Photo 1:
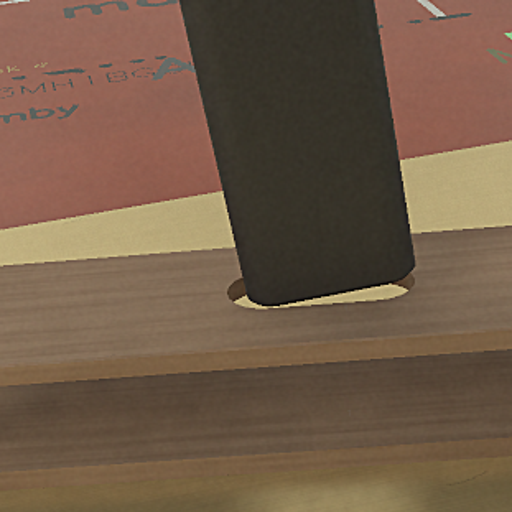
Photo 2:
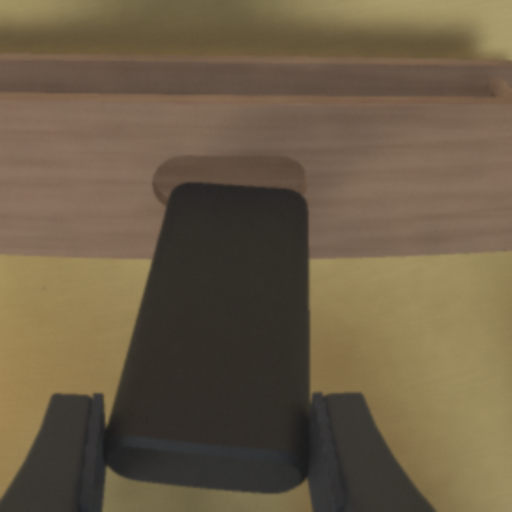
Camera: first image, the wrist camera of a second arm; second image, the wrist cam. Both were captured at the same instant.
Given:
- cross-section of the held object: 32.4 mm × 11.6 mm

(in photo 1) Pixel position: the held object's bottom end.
(331, 283)
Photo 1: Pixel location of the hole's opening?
(320, 285)
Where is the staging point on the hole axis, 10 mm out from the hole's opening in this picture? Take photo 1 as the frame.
(318, 238)
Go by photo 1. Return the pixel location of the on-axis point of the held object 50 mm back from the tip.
(282, 29)
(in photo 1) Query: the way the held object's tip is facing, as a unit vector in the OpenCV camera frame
[0.23, 0.83, 0.51]
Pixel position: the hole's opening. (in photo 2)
(230, 184)
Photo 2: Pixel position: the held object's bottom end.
(238, 203)
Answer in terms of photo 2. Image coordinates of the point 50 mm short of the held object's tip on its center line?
(218, 357)
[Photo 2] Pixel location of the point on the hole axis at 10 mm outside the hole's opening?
(233, 208)
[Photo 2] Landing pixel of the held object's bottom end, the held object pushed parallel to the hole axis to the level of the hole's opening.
(237, 198)
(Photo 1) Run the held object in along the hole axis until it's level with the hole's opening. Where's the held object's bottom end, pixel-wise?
(331, 293)
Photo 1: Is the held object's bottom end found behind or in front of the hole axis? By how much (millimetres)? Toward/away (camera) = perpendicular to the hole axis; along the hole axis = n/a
In front, 3.8 mm
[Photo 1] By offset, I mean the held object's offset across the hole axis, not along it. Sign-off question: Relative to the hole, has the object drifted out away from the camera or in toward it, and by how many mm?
In toward the camera, 3.8 mm
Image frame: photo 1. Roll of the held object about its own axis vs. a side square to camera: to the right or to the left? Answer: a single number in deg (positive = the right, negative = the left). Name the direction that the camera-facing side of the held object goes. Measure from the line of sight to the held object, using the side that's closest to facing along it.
-0.4
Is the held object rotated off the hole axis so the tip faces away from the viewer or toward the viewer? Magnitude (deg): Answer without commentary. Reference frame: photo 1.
Away, 0.9°
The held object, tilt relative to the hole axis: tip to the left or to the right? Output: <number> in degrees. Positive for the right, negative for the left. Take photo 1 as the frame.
+7.6
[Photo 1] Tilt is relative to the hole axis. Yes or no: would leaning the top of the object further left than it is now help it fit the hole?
no
